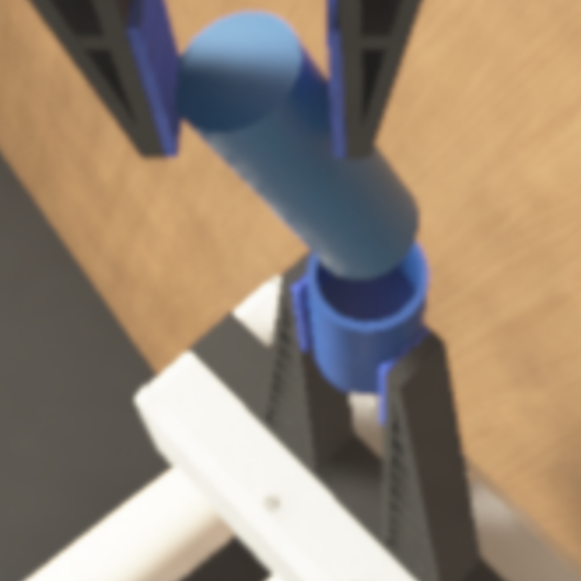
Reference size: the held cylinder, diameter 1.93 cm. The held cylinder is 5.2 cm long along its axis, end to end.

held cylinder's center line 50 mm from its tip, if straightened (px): [363, 55]
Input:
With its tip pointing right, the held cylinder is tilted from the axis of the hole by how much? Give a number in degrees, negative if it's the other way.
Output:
19.7
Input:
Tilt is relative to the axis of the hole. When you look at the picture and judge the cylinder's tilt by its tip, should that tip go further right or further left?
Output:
The tip should go further left.
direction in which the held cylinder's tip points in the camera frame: [0.30, 0.48, 0.82]
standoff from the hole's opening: 22.7 mm
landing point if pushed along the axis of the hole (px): [368, 283]
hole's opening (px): [368, 273]
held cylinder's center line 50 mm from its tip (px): [241, 78]
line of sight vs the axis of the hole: 25.5°
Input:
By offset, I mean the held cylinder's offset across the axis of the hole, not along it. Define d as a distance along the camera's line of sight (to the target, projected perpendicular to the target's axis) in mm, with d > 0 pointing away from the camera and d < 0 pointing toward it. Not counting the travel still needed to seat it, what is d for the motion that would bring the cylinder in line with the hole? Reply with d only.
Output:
1.9
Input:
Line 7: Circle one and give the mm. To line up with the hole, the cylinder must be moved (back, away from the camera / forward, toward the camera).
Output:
Back, away from the camera, 1.9 mm
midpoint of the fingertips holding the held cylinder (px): [259, 118]
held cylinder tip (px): [367, 226]
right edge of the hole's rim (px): [420, 272]
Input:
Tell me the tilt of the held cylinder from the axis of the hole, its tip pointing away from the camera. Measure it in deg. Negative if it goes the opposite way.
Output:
1.8
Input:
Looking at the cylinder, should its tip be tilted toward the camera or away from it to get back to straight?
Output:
toward
